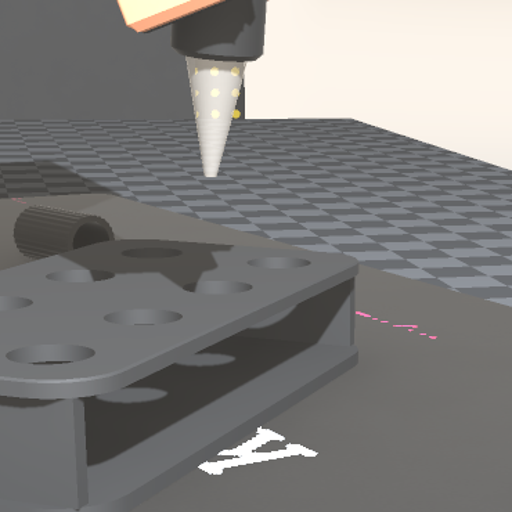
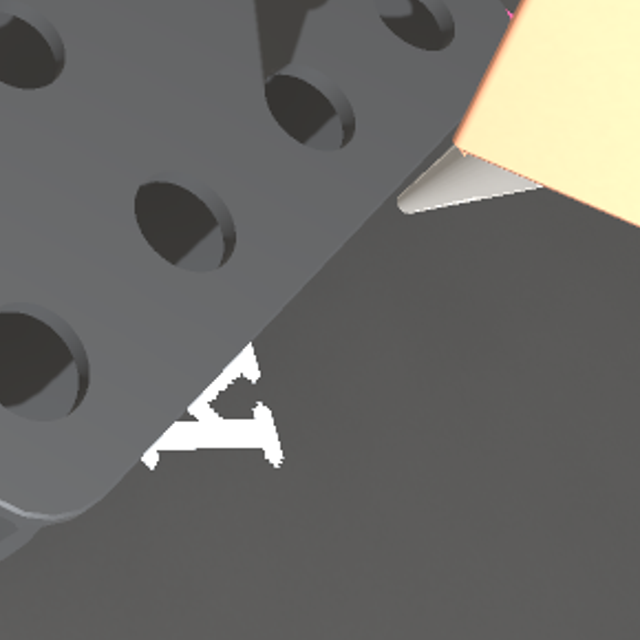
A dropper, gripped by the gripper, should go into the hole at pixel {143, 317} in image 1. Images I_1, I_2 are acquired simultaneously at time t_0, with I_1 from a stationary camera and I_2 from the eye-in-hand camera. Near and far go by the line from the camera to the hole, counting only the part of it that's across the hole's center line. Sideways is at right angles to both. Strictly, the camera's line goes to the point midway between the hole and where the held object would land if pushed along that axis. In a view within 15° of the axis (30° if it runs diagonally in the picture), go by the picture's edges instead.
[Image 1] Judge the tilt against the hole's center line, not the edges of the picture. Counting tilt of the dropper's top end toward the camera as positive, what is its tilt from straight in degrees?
5.0°
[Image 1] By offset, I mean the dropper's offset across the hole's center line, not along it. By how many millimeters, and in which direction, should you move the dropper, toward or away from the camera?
5 mm away from the camera
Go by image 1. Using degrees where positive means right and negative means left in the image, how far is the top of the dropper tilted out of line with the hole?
4.1°
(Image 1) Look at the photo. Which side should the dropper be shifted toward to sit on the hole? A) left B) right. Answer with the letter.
A
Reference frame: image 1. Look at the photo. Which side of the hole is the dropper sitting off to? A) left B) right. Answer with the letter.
B
